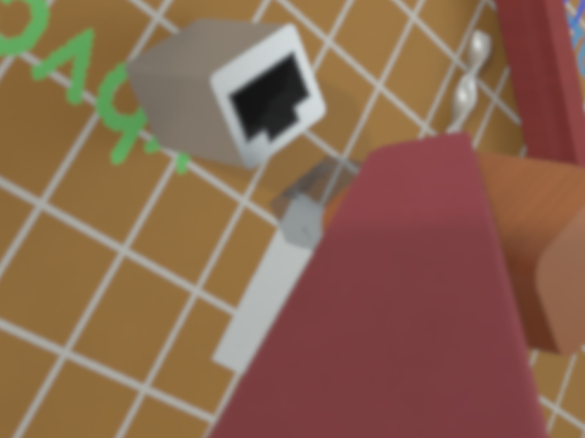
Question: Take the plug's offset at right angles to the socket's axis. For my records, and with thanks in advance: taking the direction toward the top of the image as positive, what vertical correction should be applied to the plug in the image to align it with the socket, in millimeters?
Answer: +13 mm

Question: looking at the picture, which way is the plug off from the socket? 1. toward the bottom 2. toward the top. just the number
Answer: 1

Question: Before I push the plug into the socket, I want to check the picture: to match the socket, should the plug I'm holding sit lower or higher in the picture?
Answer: higher

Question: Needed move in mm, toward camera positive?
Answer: 5 mm

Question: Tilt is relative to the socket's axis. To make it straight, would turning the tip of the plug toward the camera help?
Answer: Yes

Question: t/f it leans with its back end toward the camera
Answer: true

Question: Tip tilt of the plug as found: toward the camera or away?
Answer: As found, the tip is tilted 2° away from the camera.
